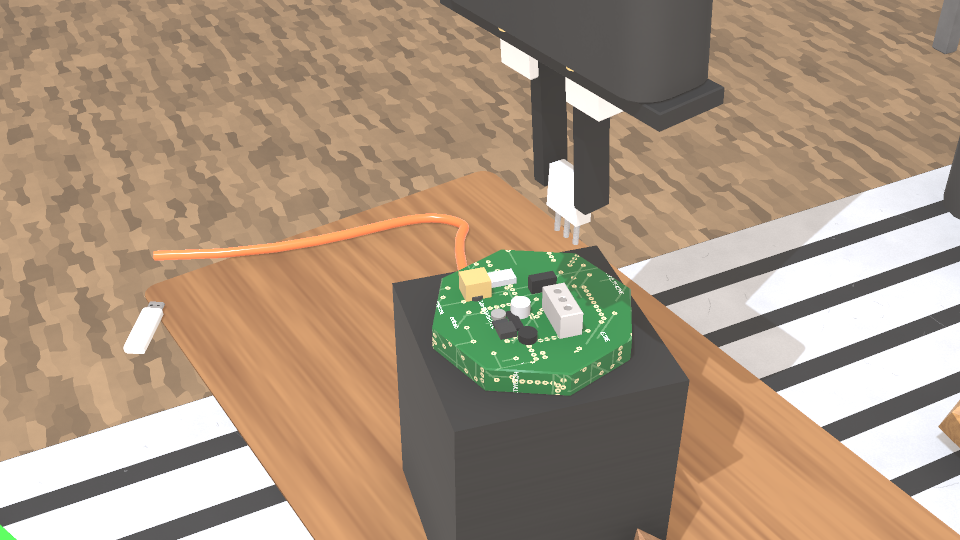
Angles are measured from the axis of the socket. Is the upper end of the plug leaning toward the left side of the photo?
No
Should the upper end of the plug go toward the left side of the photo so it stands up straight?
Yes
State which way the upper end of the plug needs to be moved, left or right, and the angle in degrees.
Left, 1.6 degrees
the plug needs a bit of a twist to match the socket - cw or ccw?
cw
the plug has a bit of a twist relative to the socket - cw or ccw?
ccw
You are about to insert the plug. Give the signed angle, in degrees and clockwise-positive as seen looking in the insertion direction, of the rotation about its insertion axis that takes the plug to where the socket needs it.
+16.9°
